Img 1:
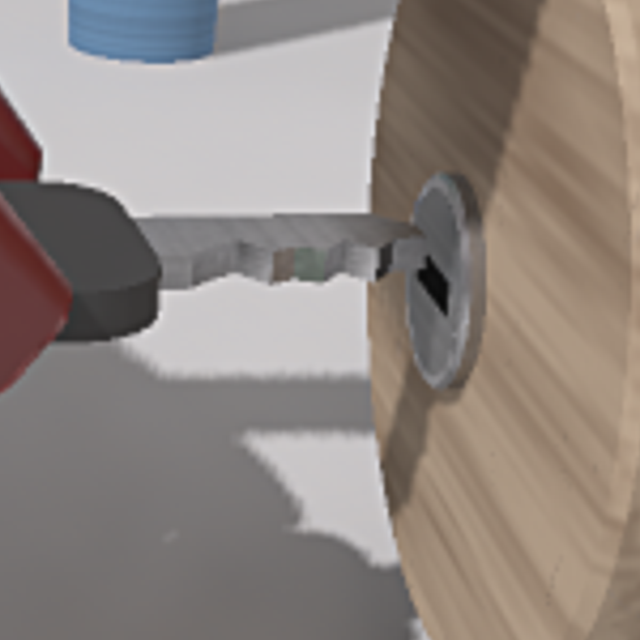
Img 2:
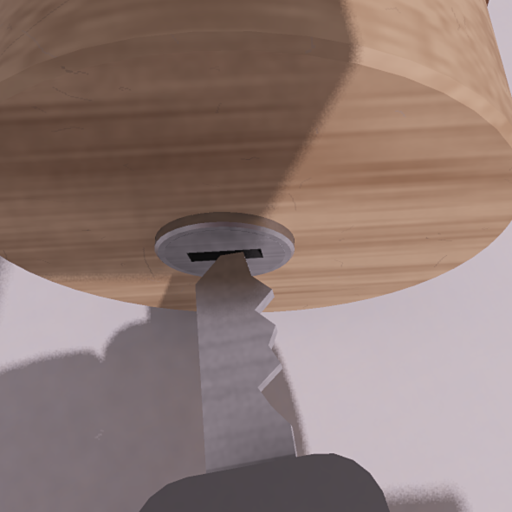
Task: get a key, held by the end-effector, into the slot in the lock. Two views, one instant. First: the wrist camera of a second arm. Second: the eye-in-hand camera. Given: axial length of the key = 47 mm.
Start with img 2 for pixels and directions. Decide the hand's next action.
Tilt the key's tail end 6° left, pivoting on its tip. Move the key 1.0 mm left and 3.6 mm away from the camera. Then guide it straight in.
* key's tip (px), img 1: [419, 246]
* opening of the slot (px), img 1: [433, 280]
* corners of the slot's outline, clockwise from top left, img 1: [420, 243], [451, 283], [446, 319], [416, 278]
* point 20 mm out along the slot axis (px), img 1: [182, 277]
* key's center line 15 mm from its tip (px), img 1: [233, 250]
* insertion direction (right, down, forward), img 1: [0.98, 0.02, 0.20]
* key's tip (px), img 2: [233, 258]
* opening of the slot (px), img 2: [225, 255]
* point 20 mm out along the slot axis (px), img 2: [219, 429]
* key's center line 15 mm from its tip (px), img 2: [246, 390]
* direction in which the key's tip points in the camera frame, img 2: [-0.16, -0.85, 0.50]
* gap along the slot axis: 1.9 mm
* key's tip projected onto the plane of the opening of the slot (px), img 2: [233, 243]
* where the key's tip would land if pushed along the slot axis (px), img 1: [443, 246]
